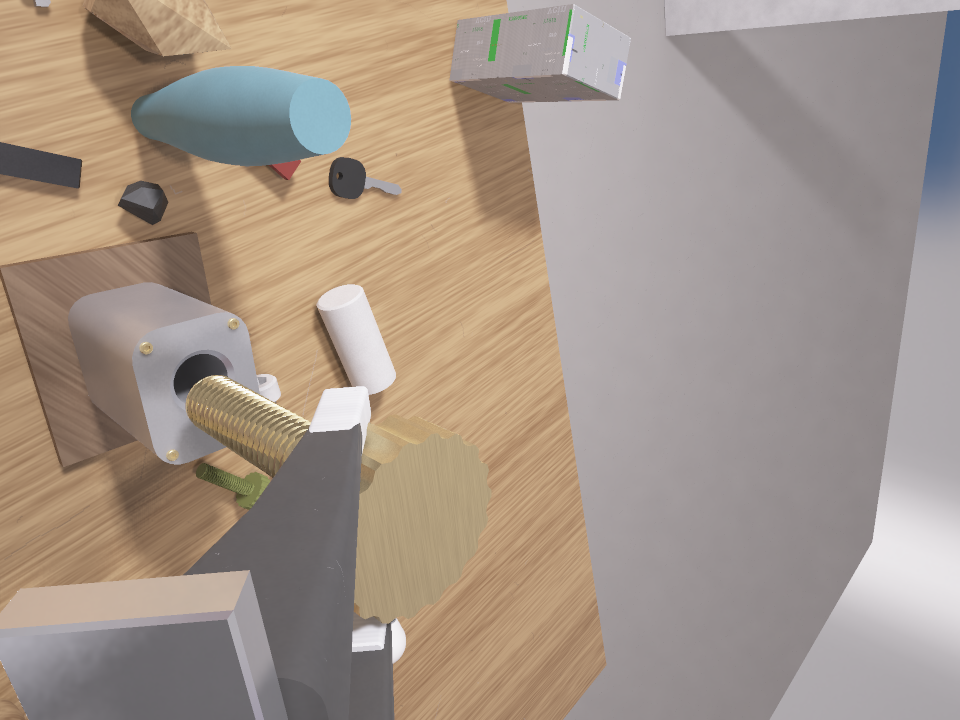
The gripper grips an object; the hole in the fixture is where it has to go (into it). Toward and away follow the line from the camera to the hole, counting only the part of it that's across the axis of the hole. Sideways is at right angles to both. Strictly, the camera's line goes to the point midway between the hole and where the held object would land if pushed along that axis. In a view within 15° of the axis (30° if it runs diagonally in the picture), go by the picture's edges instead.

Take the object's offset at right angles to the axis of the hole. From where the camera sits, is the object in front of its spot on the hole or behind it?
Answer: in front
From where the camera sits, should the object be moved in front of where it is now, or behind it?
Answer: behind
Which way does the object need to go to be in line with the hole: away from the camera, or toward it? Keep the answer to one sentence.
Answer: It needs to go away from the camera.
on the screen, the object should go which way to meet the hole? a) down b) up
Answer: b
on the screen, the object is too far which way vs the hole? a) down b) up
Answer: a
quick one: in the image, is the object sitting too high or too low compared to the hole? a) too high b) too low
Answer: b
